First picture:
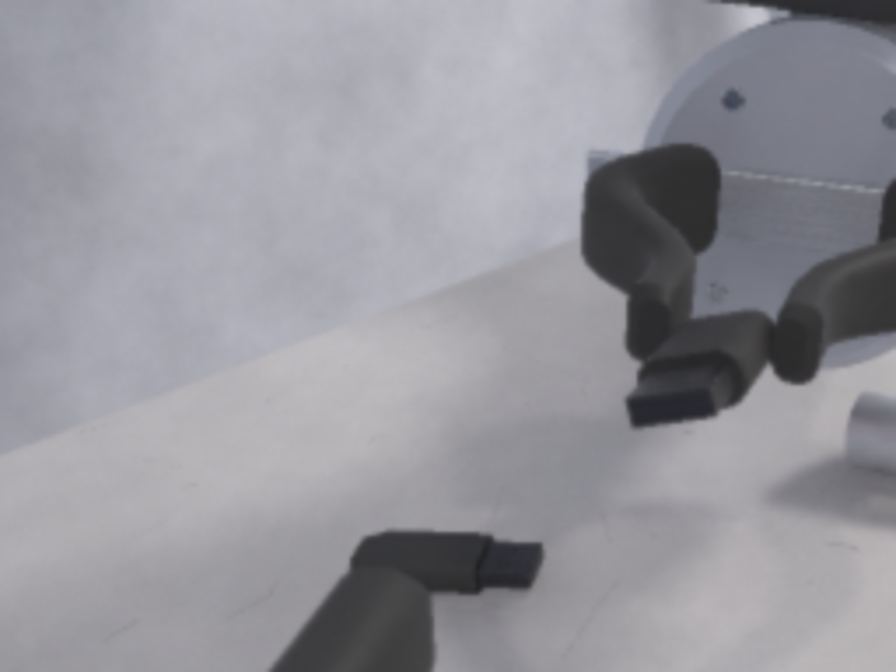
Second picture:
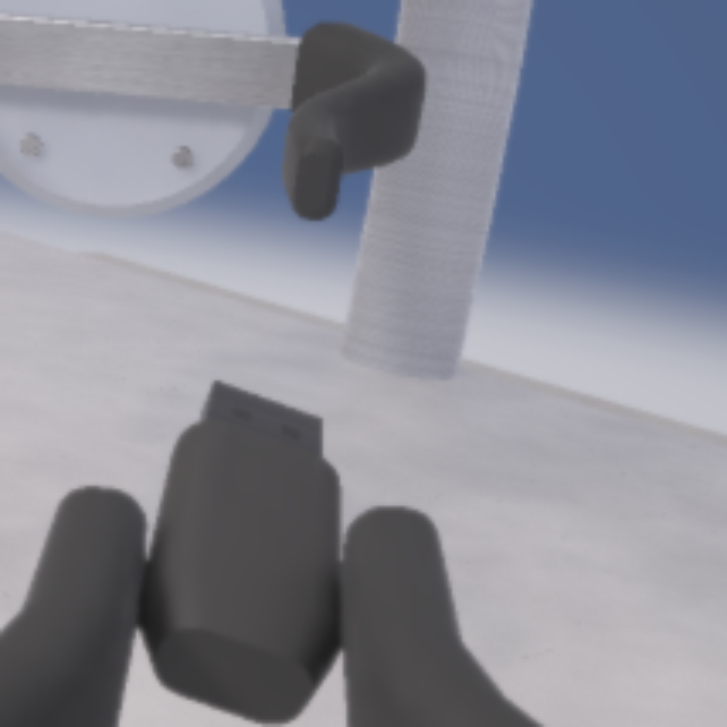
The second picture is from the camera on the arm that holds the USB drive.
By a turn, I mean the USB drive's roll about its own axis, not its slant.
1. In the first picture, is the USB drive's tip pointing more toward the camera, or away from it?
toward

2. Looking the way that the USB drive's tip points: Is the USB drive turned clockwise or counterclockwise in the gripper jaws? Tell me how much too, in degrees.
clockwise, 17 degrees

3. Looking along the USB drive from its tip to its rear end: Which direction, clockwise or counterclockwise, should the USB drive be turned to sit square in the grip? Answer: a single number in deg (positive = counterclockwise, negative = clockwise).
-17
